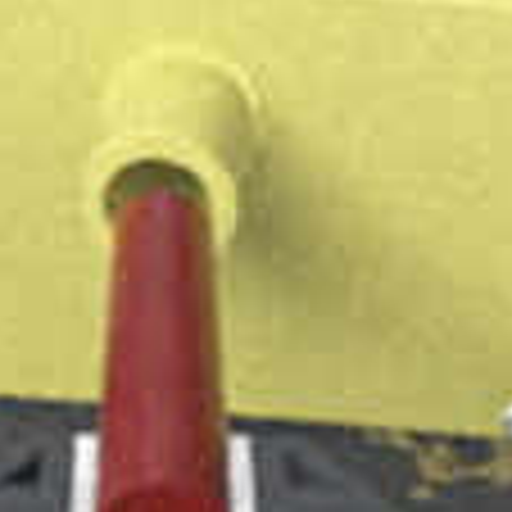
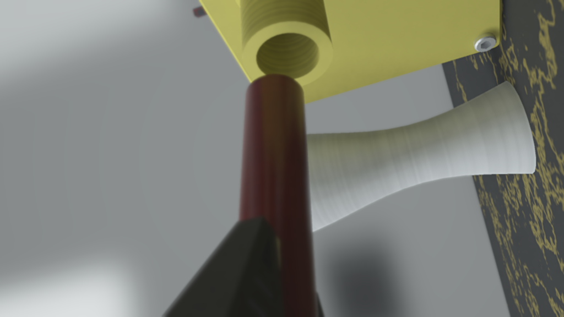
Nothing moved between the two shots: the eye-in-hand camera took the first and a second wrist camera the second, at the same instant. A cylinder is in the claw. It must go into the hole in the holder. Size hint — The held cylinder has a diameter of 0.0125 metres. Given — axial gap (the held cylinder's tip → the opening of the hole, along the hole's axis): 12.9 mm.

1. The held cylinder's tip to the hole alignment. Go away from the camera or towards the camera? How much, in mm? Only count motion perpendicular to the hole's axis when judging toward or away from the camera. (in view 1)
Away, 3.7 mm
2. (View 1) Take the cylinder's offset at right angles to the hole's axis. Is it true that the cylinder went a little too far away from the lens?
No
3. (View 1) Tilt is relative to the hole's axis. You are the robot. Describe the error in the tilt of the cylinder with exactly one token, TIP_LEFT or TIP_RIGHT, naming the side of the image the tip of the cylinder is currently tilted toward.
TIP_LEFT
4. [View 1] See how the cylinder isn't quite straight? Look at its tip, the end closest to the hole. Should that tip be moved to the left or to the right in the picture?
Right
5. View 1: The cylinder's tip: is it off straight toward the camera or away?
Away, by 3°.
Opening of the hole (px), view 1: (157, 206)
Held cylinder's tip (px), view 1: (163, 236)
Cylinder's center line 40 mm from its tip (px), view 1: (163, 443)
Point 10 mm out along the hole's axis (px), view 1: (145, 245)
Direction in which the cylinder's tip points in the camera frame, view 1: [0.00, -0.64, 0.77]
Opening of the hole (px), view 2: (288, 57)
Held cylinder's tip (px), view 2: (274, 96)
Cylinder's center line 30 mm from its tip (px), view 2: (275, 212)
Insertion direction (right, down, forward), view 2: [-0.08, -0.82, 0.57]
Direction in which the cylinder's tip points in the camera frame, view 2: [-0.01, -0.75, 0.66]
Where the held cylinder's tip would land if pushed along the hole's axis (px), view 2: (270, 54)
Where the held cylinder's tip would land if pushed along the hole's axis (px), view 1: (176, 186)
